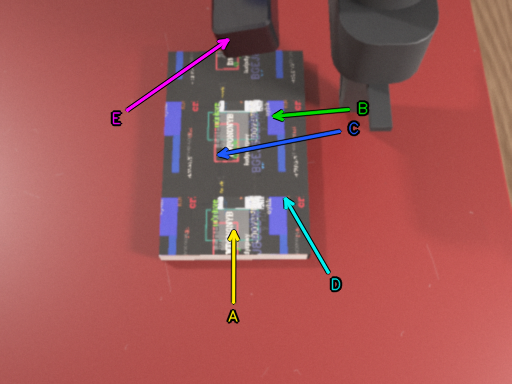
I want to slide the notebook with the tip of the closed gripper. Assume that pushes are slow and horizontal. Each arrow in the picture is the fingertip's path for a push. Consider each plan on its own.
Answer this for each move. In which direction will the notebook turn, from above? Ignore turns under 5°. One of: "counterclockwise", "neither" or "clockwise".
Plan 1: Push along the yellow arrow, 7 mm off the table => neither
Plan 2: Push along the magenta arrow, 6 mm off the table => clockwise
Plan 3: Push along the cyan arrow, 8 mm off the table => clockwise
